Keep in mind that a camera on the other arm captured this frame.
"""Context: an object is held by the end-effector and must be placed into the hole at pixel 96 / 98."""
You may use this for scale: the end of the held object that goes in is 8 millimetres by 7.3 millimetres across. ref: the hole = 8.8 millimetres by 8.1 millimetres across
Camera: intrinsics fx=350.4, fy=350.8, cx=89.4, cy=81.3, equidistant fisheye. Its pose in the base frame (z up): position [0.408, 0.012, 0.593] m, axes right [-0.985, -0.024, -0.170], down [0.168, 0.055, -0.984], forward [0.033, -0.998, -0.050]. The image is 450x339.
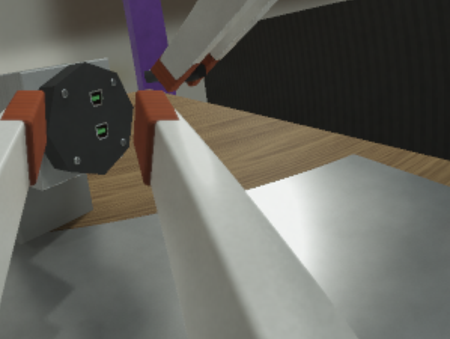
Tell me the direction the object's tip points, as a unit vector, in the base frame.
[0.68, -0.73, 0.00]
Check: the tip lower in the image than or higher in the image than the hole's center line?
Higher
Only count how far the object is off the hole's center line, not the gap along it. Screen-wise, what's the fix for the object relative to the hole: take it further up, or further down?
Take it further down on the screen.
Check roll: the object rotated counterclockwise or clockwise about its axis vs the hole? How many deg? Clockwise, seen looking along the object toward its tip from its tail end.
Hard to tell from this view: probably between 9° clockwise and 28° counterclockwise. I'd look again from closer, or from another side.
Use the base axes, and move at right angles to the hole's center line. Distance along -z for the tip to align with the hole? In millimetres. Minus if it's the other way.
+8
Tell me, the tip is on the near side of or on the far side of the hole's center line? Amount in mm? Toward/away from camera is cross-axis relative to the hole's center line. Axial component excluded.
Far side, 20 mm
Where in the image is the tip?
[148, 76]
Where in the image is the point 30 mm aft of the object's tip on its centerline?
[189, 72]
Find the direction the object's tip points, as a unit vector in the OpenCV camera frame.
[-0.65, 0.07, 0.75]
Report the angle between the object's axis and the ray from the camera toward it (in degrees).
51°
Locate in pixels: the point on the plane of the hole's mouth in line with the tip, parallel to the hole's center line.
[117, 79]
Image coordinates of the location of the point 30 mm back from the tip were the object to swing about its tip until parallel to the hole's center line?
[189, 72]
